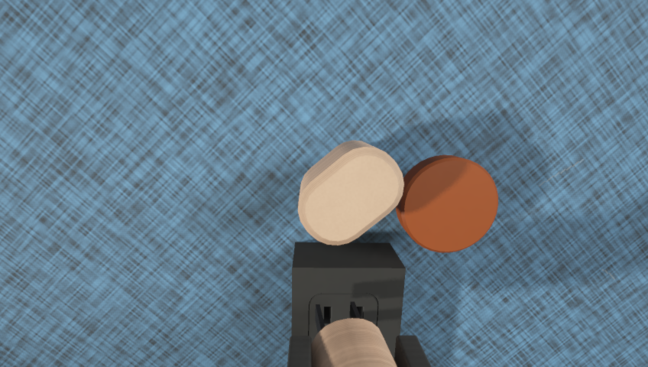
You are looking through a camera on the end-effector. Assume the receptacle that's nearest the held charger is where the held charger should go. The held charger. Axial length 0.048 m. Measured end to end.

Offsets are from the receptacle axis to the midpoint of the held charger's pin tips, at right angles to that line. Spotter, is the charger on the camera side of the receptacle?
Yes
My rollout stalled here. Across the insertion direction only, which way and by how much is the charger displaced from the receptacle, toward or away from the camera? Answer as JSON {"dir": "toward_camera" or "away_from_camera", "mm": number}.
{"dir": "toward_camera", "mm": 9}
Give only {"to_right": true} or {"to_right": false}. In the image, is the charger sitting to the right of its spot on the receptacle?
{"to_right": false}
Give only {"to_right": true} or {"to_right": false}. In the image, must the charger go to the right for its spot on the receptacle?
{"to_right": true}
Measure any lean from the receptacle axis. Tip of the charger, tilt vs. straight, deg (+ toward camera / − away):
5°
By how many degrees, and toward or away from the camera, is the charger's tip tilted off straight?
5 degrees, toward the camera.
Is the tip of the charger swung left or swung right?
It's swung left.
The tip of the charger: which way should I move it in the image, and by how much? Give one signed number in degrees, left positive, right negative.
-6°
